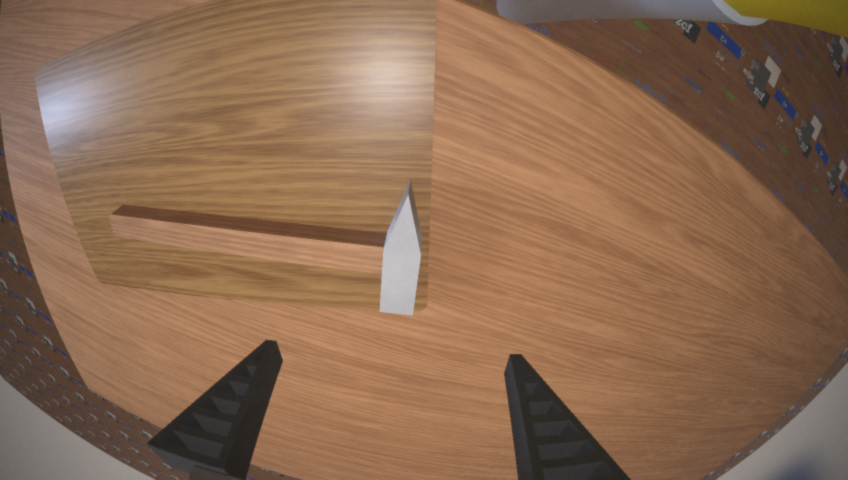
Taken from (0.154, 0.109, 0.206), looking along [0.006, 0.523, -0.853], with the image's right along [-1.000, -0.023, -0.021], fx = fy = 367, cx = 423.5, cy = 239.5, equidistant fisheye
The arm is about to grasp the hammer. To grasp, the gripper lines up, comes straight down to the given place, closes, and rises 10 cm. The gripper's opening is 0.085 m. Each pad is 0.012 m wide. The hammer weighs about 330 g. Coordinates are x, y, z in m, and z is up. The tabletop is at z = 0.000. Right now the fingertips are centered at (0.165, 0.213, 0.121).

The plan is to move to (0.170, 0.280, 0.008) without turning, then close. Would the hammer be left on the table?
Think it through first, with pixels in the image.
Open fingertips: (344, 295) and (462, 300)
Their height above the table: 0.008 m
Way in: clear.
The fingers overlap it by 0.015 m from their tips.
Width at the pads: 0.022 m
Once gripped, the pads press on it head-on.
Weight: about 330 g
Center of mass: (373, 257), 0.039 m horizontally from the middle of where it's gripped
The pads can hold that.
Answer: No
